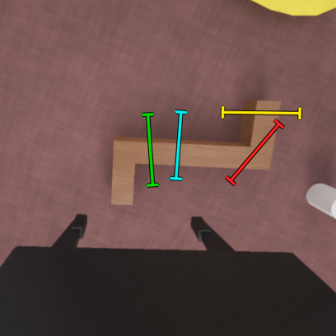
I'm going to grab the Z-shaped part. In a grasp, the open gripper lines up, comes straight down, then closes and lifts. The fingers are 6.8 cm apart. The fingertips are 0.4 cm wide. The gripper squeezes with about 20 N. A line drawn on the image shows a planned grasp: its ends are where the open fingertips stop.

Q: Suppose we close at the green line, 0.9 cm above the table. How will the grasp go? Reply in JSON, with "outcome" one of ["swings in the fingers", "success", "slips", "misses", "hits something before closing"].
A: {"outcome": "success"}
